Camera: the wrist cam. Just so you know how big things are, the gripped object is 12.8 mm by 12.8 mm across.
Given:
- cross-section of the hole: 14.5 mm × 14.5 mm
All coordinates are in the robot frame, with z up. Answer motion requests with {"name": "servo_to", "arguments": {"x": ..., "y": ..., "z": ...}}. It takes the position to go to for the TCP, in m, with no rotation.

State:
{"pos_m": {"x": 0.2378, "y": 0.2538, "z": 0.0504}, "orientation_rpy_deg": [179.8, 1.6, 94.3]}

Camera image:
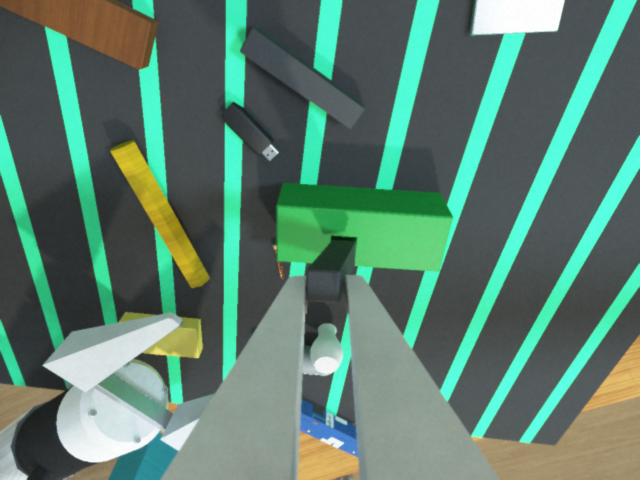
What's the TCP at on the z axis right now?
0.0504 m
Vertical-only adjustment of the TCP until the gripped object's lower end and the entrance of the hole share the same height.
{"name": "servo_to", "arguments": {"x": 0.2378, "y": 0.2538, "z": 0.0399}}
